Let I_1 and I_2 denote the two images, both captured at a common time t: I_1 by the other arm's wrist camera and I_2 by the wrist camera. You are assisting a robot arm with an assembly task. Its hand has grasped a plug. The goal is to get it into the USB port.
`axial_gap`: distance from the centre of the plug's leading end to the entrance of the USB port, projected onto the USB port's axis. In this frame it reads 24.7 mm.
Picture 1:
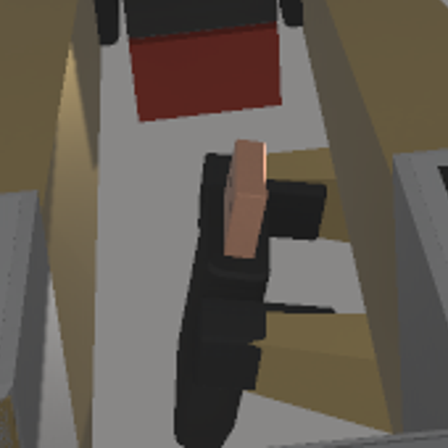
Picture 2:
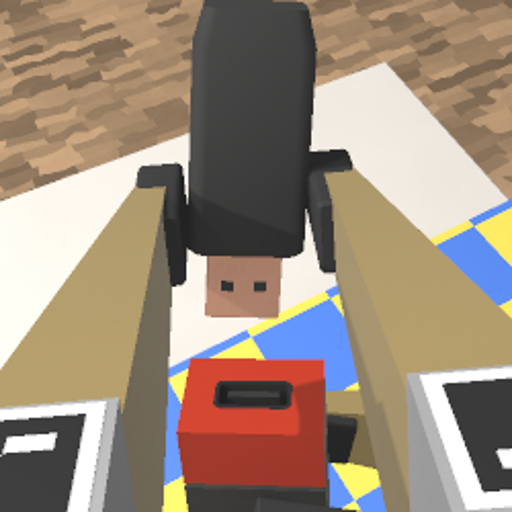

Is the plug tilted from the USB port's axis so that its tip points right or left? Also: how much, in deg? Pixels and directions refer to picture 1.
Right, 12.4°

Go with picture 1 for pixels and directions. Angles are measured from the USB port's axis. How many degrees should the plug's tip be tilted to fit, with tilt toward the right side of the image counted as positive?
-12.4°

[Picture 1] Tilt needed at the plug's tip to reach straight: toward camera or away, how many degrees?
Toward, 6.3°

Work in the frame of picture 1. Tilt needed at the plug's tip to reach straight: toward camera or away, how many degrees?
Toward, 6.3°

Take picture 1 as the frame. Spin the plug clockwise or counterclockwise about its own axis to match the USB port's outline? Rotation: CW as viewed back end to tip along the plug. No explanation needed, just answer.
Clockwise
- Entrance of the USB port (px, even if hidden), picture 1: [200, 44]
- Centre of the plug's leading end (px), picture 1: [251, 166]
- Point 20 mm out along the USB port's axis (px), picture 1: [209, 148]
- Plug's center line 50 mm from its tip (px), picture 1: [201, 402]
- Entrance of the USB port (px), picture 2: [253, 394]
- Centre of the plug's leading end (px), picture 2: [241, 311]
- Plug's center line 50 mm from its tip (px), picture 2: [255, 12]
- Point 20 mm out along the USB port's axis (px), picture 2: [245, 309]
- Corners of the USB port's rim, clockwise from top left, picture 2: [220, 383], [288, 384], [287, 406], [217, 404]
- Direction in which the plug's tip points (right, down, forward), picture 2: [-0.04, 0.96, 0.27]
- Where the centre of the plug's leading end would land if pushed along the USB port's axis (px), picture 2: [251, 419]
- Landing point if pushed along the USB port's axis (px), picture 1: [243, 40]
